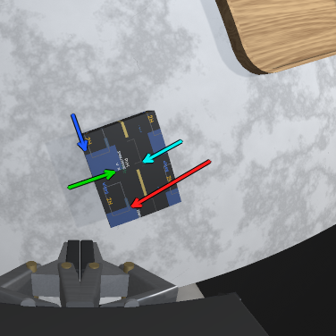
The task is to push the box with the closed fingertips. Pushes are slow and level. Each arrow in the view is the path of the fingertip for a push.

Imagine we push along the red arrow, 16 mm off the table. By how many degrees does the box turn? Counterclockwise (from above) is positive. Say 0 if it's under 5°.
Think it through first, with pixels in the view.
The push goes from (209, 161) to (132, 206).
In the view, it goes mostly left.
The center of mass is at (130, 168).
The push's line passes below the center of mass.
Pushing left, below the center of mass, turns it clockwise.
Answer: -50
